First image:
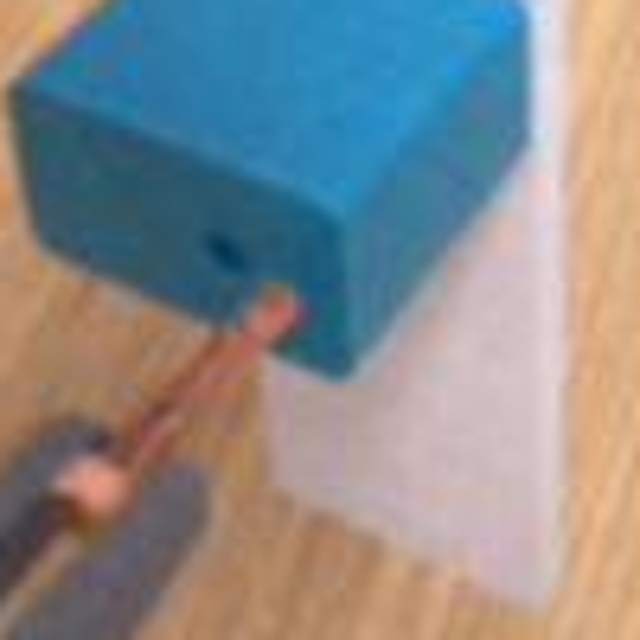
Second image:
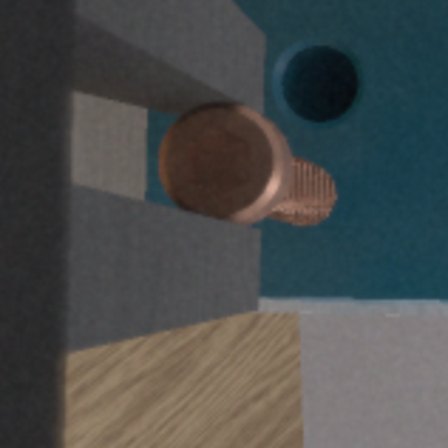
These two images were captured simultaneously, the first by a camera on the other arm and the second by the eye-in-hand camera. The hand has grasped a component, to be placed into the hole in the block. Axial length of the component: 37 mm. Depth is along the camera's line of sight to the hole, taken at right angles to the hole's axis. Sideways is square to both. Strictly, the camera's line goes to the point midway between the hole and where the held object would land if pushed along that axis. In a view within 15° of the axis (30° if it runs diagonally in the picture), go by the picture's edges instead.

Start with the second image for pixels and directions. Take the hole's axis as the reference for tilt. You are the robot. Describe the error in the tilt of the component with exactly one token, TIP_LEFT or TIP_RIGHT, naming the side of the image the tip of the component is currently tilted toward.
TIP_LEFT
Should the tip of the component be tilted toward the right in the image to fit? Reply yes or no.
yes
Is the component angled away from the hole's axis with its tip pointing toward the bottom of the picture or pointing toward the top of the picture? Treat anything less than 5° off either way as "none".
none
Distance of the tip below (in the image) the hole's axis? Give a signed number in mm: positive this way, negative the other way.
9
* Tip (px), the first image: [280, 296]
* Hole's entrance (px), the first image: [222, 256]
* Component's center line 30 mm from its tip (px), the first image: [113, 471]
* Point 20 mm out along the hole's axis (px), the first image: [114, 377]
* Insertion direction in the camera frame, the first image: [0.50, -0.52, 0.69]
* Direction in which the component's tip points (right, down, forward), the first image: [0.51, -0.45, 0.74]
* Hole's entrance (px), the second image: [318, 83]
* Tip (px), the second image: [305, 194]
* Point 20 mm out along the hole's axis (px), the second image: [252, 53]
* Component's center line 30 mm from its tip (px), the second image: [238, 169]
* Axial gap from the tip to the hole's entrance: 2 mm
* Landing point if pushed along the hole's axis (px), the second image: [309, 195]
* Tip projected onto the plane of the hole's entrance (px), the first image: [287, 287]
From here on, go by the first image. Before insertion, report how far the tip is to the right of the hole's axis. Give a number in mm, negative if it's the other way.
8
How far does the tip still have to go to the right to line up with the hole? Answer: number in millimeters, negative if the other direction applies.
-8
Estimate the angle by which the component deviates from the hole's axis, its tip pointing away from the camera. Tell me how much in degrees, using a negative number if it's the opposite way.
4
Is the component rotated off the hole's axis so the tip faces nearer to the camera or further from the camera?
Further
